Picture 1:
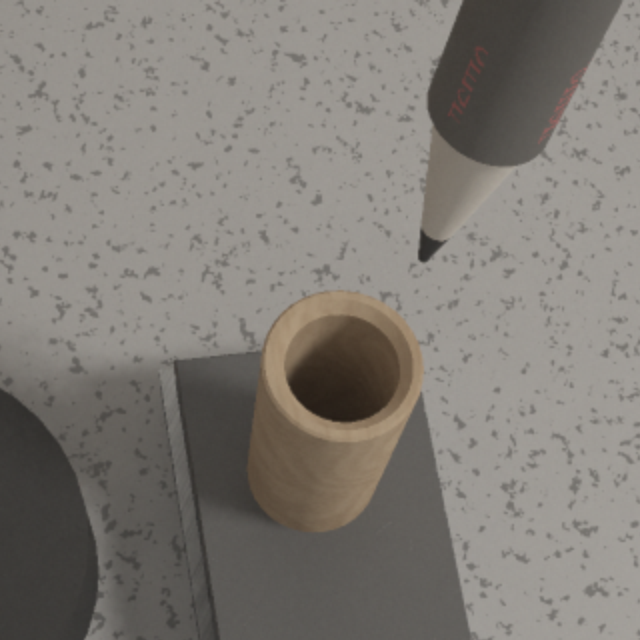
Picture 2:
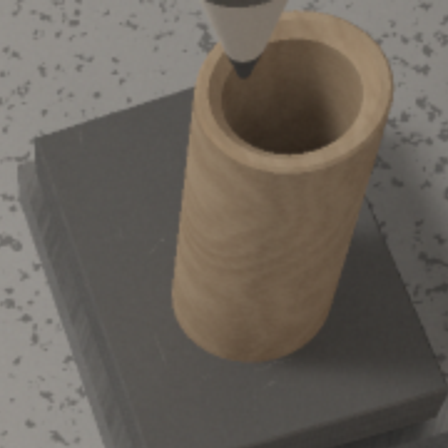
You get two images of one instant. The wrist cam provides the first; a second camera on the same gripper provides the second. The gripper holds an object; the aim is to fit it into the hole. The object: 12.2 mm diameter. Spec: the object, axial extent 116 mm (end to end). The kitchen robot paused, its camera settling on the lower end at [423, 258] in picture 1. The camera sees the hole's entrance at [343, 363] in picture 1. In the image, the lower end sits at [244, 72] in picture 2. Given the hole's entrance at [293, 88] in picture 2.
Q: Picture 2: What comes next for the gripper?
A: Swing the object's top 3° to the right and 10° away from the viewer, pivoting on its lower end. Move the object 4.7 mm to the right and 8.8 mm away from the viewer. Then push it straight in.
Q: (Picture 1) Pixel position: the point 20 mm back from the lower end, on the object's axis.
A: [475, 144]
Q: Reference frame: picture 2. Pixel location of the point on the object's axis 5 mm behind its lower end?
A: [244, 48]
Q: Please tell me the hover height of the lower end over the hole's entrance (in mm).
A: 14.8
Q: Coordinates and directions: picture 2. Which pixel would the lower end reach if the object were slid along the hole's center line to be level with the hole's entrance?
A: [230, 160]
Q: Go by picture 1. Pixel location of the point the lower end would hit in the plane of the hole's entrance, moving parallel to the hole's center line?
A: [403, 311]
